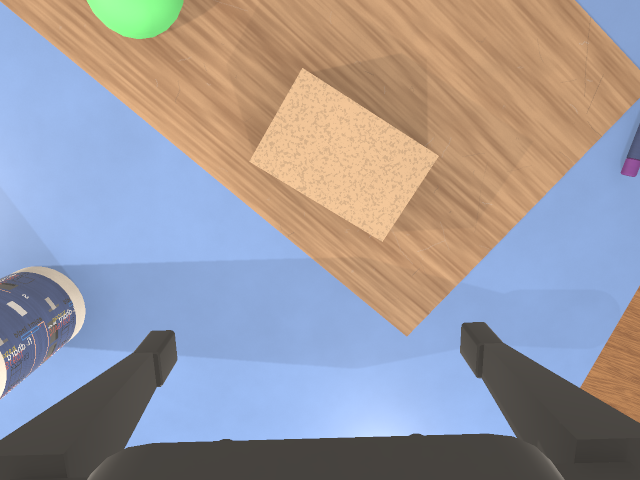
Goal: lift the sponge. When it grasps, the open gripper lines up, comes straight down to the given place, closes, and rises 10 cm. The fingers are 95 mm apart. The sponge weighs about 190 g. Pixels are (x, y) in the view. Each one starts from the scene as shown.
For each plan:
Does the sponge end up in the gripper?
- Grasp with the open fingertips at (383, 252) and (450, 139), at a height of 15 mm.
No.
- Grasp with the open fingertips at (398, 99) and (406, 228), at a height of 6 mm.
No.
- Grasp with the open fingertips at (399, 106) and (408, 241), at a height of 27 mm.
No.
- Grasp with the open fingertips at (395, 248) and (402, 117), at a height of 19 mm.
No.
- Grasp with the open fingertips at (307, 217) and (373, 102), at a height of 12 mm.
Yes.
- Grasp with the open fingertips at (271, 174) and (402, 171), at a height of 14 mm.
No.
